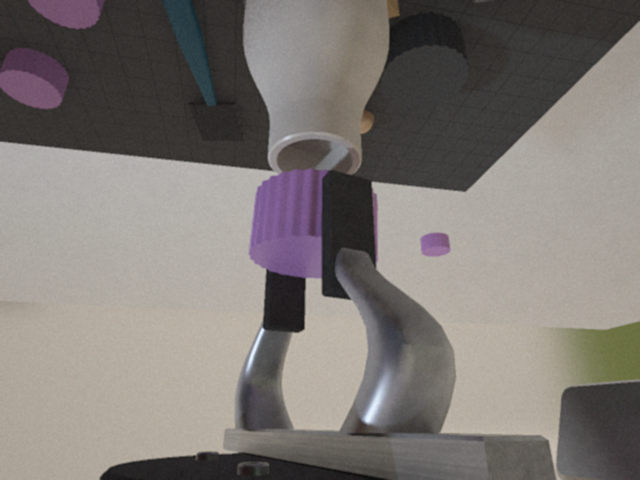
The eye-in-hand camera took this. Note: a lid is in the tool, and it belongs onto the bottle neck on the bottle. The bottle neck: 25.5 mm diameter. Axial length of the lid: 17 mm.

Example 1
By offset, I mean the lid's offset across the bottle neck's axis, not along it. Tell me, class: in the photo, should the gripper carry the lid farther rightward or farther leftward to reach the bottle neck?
It should carry it farther leftward.
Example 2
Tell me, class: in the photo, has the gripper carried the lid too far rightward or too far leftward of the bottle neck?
It has carried it too far rightward.
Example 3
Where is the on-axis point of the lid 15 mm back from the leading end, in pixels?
(313, 253)
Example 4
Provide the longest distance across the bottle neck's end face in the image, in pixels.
90 px
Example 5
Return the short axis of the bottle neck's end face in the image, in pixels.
50 px
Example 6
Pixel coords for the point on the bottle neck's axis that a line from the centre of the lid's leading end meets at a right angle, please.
(314, 196)
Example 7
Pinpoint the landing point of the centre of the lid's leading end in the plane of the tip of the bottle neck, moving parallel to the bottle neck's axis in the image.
(317, 166)
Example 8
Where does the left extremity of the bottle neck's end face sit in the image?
(270, 161)
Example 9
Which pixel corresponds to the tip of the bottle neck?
(314, 162)
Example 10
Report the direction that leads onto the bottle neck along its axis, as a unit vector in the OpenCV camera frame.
[0.00, -0.91, 0.42]
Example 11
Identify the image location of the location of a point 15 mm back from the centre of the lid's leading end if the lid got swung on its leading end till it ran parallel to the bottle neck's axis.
(316, 253)
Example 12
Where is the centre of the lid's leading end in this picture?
(316, 200)
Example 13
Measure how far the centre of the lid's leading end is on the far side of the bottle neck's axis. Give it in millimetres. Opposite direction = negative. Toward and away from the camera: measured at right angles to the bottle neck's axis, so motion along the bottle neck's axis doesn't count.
1.9
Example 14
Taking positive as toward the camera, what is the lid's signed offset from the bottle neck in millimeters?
-1.9 mm
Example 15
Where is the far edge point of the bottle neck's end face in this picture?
(314, 185)
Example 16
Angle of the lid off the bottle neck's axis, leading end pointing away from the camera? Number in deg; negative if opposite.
-1.5
